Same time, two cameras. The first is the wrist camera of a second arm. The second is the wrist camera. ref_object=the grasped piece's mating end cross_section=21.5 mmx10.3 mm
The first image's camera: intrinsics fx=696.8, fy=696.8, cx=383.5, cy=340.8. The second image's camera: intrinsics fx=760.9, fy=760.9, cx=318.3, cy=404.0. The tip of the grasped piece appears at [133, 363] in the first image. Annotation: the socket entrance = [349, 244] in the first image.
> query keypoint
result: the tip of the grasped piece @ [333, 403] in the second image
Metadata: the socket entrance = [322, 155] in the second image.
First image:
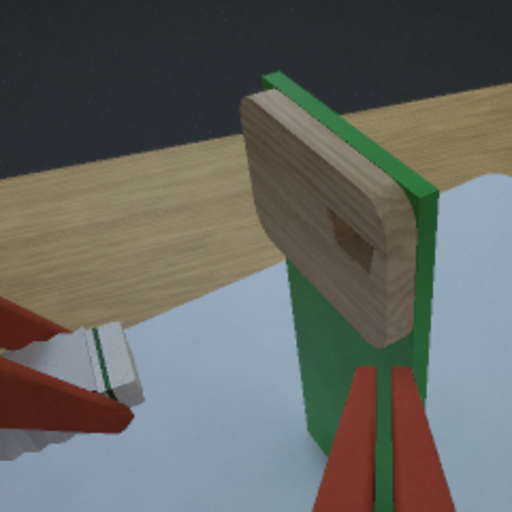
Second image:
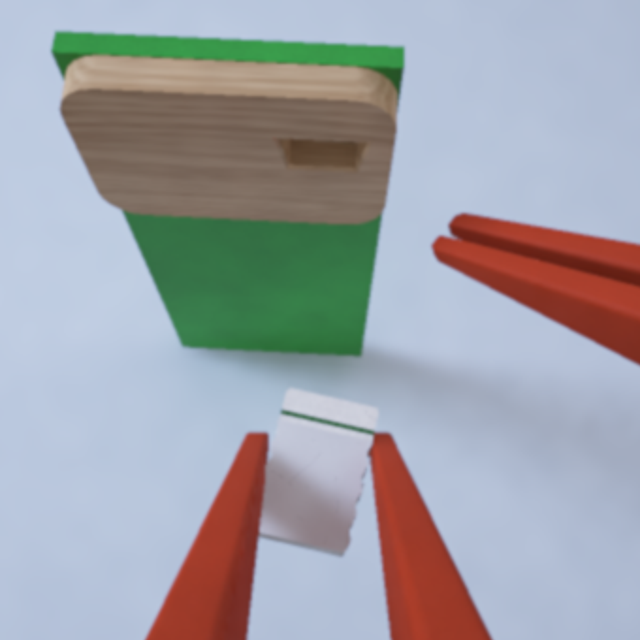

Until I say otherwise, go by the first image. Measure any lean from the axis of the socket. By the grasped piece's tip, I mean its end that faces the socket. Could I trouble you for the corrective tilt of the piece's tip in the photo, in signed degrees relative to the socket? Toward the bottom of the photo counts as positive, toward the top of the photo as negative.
-5°

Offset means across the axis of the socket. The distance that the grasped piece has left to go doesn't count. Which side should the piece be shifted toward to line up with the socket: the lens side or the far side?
the far side

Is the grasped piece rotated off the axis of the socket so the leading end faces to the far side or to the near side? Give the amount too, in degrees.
Near side, 9 degrees
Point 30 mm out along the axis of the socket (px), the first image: [252, 283]
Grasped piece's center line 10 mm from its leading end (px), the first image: [90, 377]
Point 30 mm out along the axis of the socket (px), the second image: [315, 260]
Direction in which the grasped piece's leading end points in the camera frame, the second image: [0.23, -0.94, 0.26]
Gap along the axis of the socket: 65 mm
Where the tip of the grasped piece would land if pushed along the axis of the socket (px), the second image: [345, 165]
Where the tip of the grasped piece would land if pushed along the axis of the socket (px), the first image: [361, 265]

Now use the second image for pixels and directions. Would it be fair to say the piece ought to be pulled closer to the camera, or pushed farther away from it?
pulled
